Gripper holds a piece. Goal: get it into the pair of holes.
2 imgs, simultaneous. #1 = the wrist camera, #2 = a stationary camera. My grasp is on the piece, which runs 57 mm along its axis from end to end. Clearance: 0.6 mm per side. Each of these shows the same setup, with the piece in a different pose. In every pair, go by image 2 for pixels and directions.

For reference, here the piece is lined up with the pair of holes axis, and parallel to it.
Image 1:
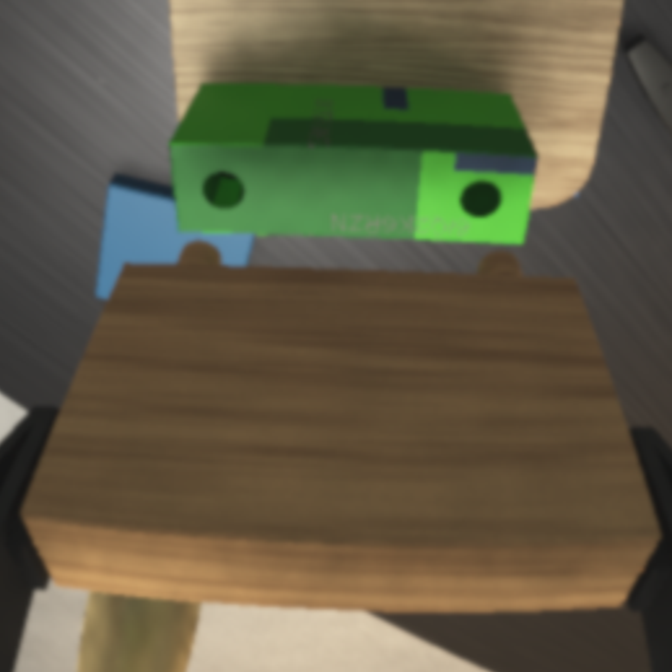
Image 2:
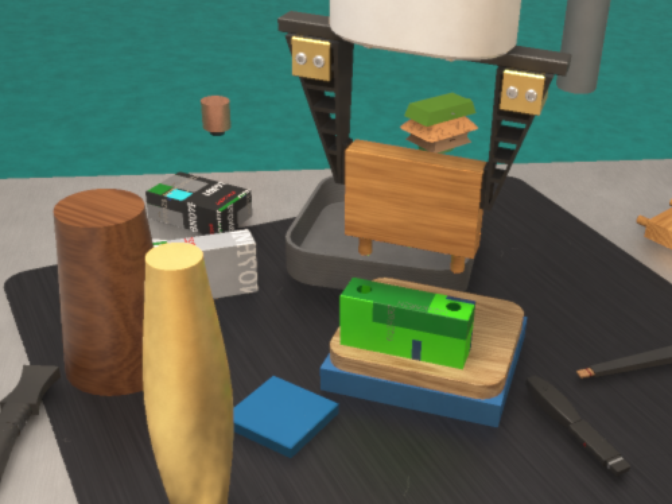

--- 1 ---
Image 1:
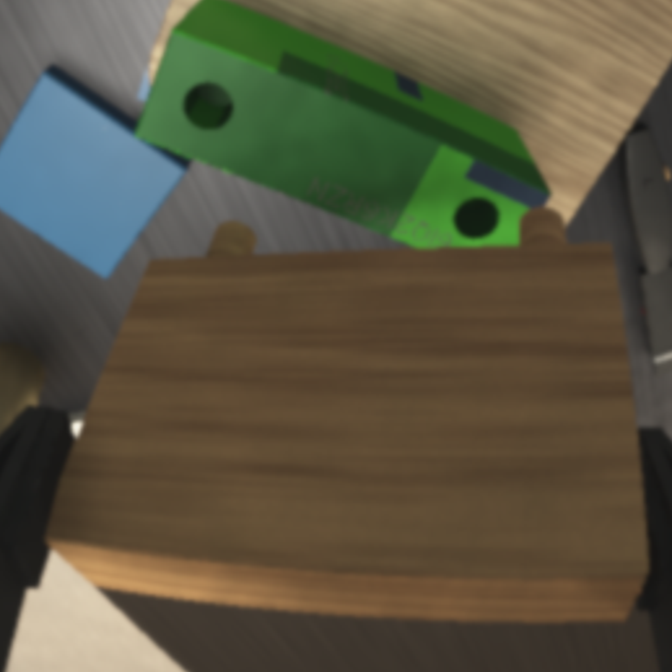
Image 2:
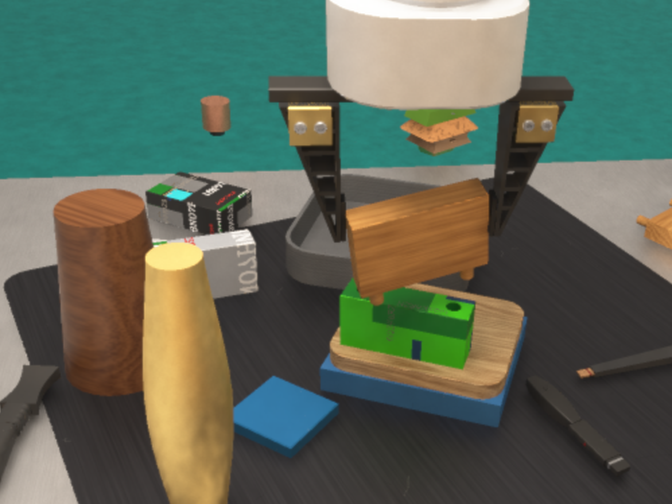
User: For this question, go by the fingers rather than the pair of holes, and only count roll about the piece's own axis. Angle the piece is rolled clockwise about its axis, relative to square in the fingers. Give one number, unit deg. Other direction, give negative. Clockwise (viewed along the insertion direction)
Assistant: -12
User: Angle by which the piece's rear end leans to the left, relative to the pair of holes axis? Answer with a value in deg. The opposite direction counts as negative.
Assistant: 5
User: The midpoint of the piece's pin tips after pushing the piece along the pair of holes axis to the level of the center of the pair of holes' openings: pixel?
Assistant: (421, 304)
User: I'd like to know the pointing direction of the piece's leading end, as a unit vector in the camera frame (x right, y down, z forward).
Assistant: [-0.01, 0.69, 0.72]

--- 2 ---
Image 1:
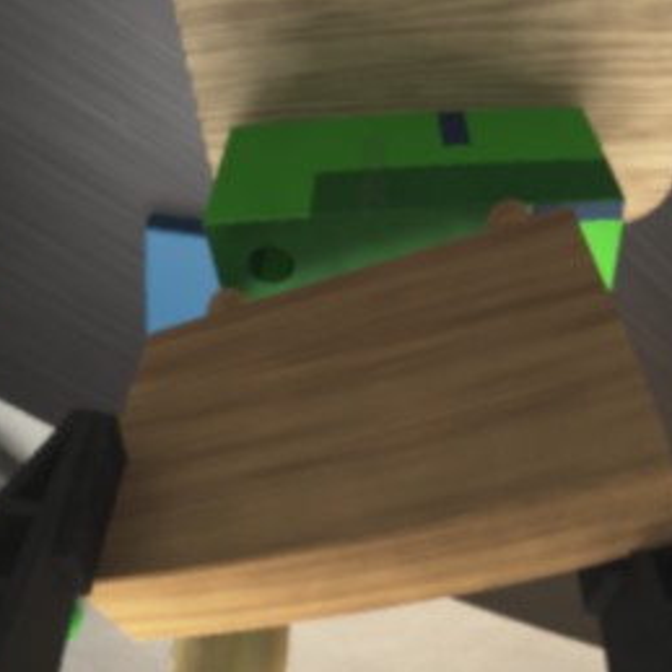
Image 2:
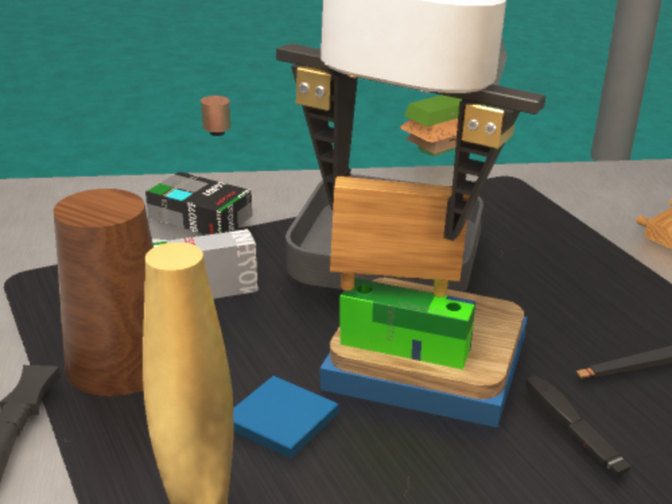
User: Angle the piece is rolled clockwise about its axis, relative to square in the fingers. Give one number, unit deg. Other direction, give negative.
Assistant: -23
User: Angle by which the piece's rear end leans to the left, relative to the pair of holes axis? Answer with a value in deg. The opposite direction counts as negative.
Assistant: -2
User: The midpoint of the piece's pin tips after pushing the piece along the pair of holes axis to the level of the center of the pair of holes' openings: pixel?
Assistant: (393, 293)
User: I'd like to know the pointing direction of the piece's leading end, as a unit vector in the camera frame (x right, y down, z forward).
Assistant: [-0.12, 0.89, 0.44]

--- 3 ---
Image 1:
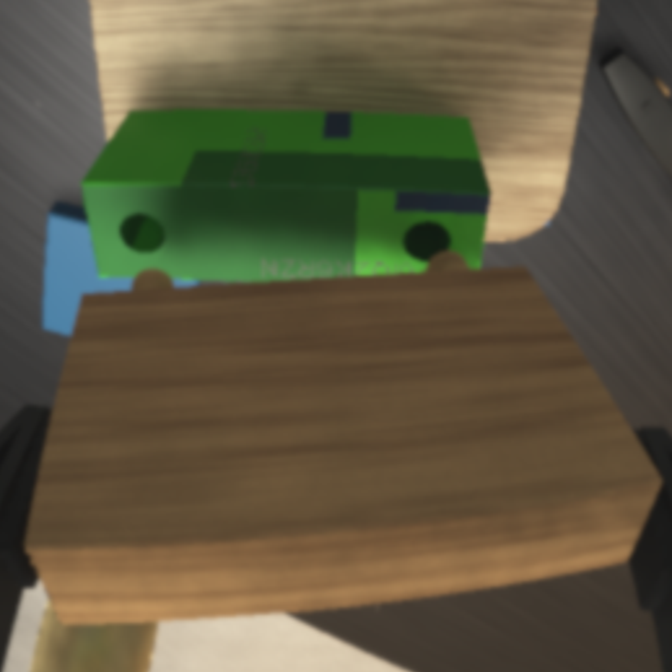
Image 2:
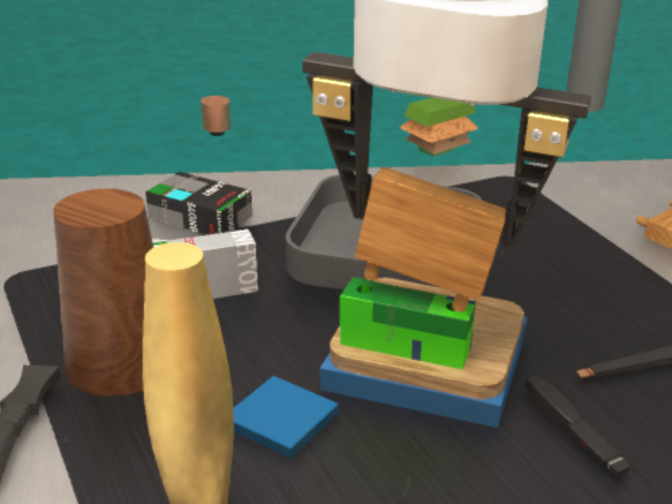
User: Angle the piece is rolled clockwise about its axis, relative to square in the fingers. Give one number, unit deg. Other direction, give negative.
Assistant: 0
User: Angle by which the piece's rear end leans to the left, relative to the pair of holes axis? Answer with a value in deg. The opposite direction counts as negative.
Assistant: -11
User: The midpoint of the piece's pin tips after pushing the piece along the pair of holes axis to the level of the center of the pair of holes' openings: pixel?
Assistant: (413, 302)
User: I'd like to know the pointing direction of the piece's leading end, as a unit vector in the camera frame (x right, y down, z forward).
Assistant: [-0.27, 0.84, 0.47]

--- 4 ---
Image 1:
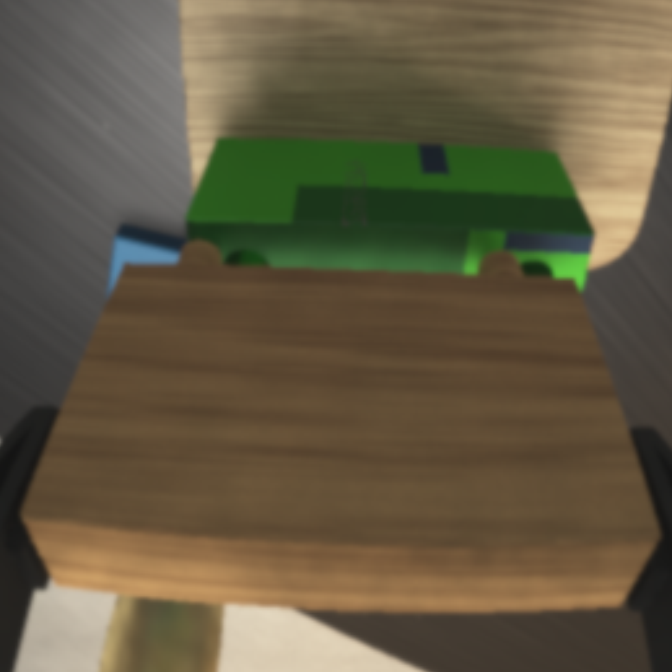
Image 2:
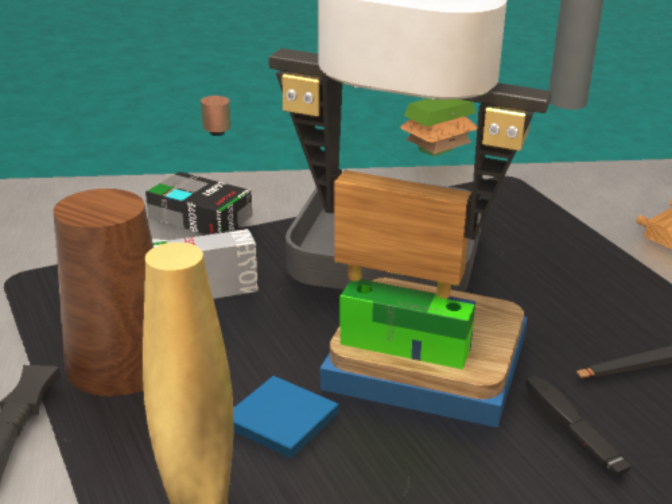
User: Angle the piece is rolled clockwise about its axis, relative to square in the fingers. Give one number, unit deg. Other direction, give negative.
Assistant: 0
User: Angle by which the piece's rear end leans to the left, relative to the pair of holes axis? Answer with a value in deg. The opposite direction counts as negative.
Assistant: 0
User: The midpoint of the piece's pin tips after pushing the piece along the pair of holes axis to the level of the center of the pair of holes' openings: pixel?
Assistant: (398, 291)
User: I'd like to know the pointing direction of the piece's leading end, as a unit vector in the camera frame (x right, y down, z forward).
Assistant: [-0.09, 0.85, 0.51]

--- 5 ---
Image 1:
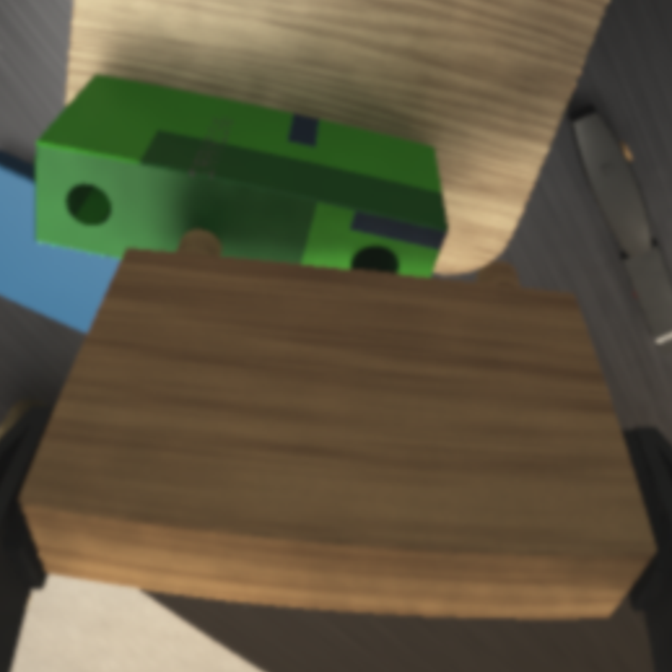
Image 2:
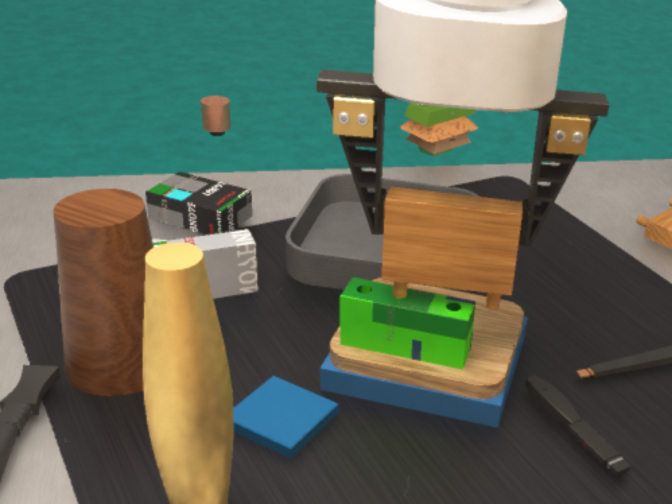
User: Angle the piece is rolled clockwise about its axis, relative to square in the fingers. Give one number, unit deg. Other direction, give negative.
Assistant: 5
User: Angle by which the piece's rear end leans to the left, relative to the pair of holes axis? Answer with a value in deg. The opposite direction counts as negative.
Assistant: 0
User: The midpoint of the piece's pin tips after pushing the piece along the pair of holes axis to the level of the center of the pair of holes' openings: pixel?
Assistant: (445, 304)
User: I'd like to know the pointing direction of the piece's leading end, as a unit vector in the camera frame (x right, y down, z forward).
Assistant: [-0.09, 0.85, 0.51]
